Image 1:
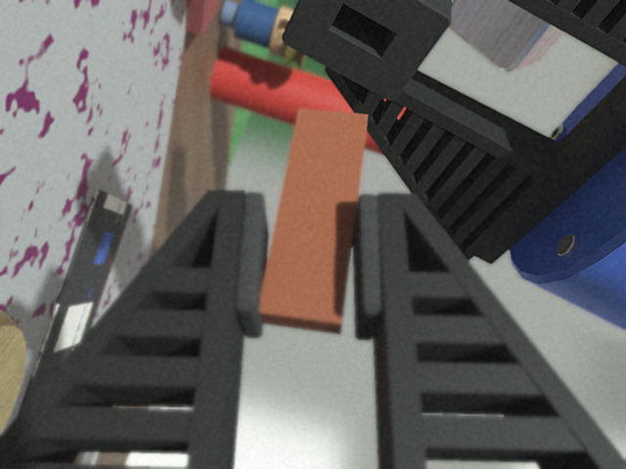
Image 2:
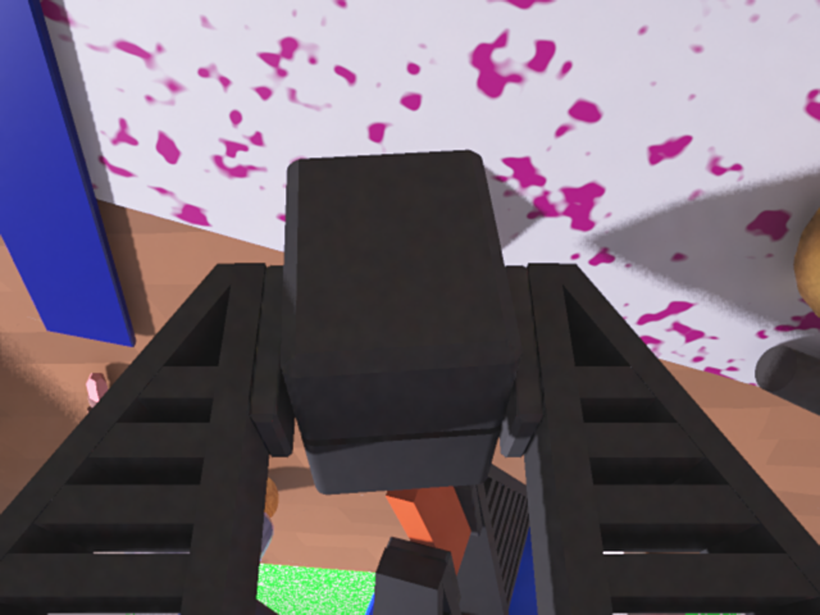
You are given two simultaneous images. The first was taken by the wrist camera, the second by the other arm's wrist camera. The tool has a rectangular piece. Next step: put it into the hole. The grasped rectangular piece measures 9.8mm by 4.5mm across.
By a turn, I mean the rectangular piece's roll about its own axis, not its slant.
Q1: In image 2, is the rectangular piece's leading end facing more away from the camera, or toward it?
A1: Toward
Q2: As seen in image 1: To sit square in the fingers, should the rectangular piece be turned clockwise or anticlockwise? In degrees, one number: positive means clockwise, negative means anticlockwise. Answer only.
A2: 2.7
